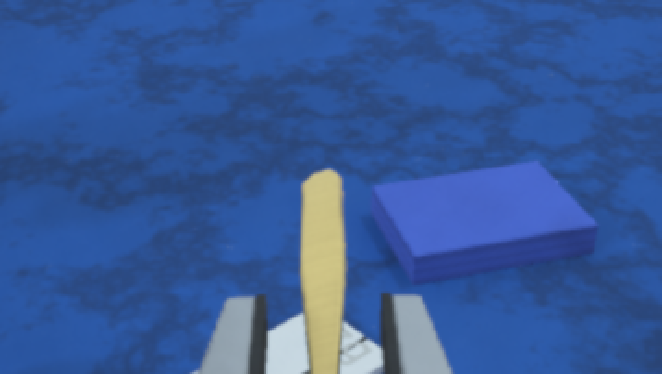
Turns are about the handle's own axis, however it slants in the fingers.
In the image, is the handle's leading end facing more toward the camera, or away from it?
away

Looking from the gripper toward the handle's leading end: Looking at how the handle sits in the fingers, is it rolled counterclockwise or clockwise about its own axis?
counterclockwise
